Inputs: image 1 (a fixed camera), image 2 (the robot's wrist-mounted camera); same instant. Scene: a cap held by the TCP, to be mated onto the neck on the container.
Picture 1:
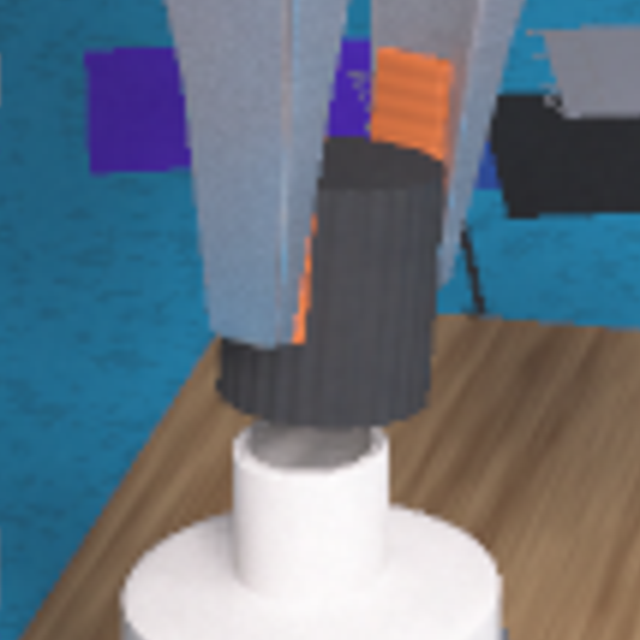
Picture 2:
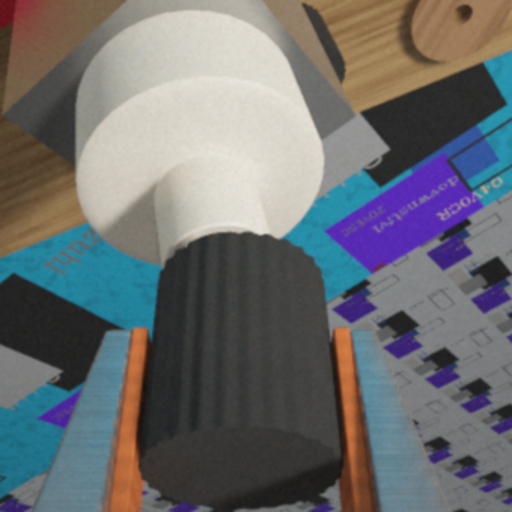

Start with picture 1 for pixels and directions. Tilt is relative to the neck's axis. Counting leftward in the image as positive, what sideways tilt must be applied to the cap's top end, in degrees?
5°

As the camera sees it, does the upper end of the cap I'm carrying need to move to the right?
No

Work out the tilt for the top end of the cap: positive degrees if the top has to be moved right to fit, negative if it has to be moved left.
-5°

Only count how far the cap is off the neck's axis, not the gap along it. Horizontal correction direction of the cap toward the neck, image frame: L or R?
L

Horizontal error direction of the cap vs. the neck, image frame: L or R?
R

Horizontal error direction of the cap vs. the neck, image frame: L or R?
R

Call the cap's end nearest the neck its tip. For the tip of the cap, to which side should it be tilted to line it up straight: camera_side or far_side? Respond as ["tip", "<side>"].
["tip", "far_side"]

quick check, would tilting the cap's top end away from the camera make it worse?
yes

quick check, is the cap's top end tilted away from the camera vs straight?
yes

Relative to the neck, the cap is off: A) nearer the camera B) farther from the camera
A
